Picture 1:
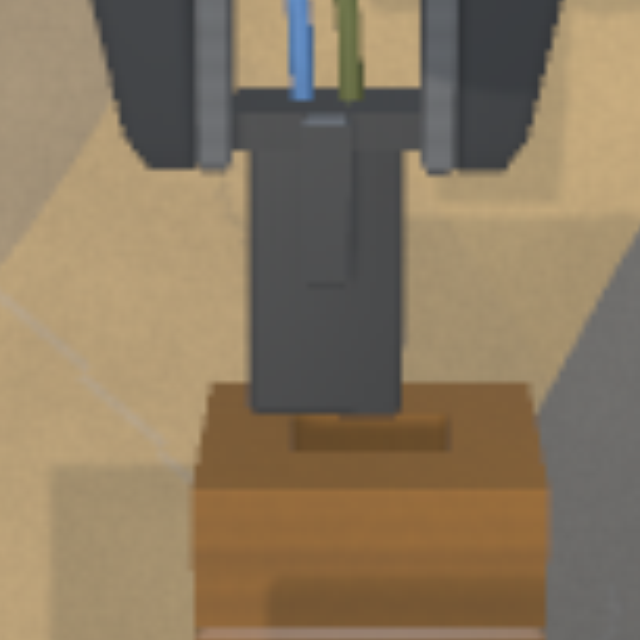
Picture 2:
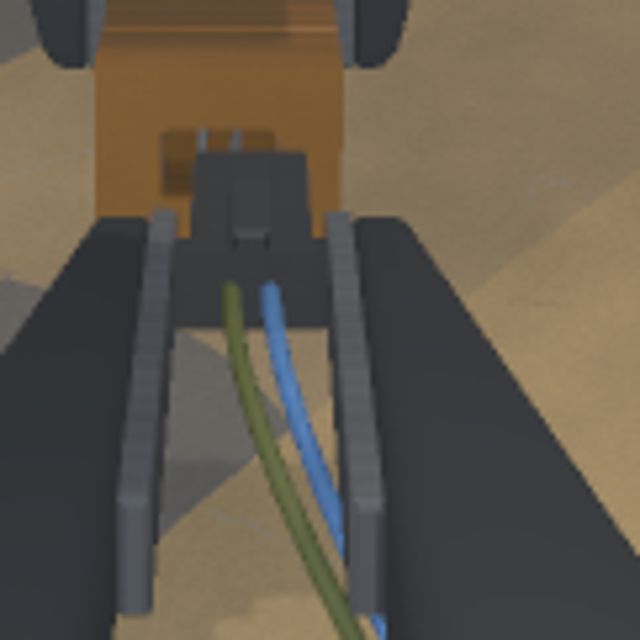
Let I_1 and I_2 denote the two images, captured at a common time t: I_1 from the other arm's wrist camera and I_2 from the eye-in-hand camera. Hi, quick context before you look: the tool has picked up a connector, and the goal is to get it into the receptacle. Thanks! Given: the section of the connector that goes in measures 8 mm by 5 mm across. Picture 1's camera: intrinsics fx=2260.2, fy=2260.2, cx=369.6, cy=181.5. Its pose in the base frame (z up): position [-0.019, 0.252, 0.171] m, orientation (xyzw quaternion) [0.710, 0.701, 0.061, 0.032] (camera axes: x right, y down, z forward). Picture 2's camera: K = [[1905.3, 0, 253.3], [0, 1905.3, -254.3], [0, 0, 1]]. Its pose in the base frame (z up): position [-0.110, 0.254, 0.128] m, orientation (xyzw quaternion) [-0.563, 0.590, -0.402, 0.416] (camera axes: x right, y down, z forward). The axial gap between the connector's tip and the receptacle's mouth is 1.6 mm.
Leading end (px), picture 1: (326, 400)
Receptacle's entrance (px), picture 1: (370, 432)
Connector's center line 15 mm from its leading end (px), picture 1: (327, 126)
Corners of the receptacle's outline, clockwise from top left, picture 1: (293, 414), (447, 414), (450, 452), (289, 452)
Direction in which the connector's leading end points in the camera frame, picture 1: [-0.01, 0.96, 0.27]
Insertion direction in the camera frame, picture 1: [0.00, 0.96, 0.27]
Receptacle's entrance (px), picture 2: (218, 164)
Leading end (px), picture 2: (251, 182)
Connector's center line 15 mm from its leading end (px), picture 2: (250, 280)
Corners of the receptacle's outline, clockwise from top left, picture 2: (160, 129), (276, 129), (276, 198), (161, 199)
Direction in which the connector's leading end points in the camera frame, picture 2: [0.00, -0.19, 0.98]
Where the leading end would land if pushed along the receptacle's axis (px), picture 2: (250, 173)
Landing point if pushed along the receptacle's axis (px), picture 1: (326, 428)

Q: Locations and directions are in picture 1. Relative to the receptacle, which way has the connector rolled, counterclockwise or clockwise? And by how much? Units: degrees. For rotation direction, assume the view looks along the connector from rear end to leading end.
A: 0 deg

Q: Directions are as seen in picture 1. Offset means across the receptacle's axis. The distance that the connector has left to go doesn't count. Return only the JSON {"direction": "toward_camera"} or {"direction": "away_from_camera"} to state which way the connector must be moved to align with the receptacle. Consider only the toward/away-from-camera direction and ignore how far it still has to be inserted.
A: {"direction": "toward_camera"}

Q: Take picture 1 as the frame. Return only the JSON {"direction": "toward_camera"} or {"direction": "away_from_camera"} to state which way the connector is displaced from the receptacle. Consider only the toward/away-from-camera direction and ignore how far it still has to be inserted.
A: {"direction": "away_from_camera"}

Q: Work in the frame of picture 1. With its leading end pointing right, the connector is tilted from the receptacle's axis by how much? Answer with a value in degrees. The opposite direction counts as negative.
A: 0

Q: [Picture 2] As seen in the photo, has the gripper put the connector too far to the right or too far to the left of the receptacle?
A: It has put it too far to the right.

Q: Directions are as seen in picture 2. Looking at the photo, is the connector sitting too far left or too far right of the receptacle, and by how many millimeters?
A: Too far right, 2 mm
